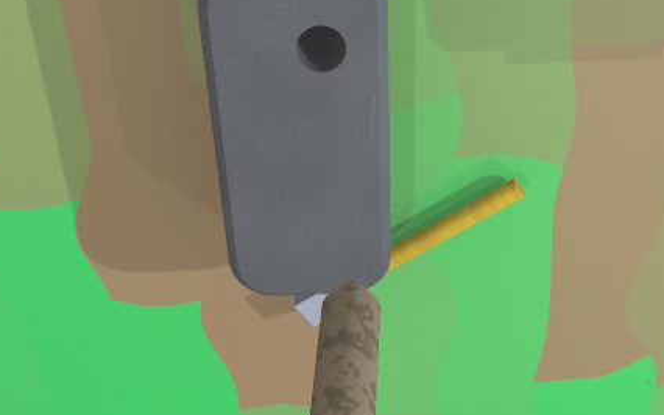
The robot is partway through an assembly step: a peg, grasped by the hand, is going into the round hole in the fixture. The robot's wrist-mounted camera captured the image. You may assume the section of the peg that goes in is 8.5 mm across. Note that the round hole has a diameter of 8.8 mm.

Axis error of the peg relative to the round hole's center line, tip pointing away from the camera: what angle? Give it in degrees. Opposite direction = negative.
0
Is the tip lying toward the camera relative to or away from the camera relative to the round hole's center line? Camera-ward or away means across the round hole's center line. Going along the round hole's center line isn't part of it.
away
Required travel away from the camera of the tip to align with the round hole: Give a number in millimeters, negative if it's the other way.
-10.3
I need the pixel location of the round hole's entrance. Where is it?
[321, 49]
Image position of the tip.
[352, 287]
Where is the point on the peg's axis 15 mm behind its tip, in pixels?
[347, 354]
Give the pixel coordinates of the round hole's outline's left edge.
[295, 49]
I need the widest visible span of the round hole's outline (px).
50
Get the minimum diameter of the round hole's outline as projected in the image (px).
46
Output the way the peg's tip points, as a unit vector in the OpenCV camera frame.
[0.05, -0.68, 0.73]
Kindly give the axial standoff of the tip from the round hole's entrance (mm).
54.1
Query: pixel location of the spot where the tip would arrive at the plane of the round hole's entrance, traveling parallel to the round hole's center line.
[347, 101]
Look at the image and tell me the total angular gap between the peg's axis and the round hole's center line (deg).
4
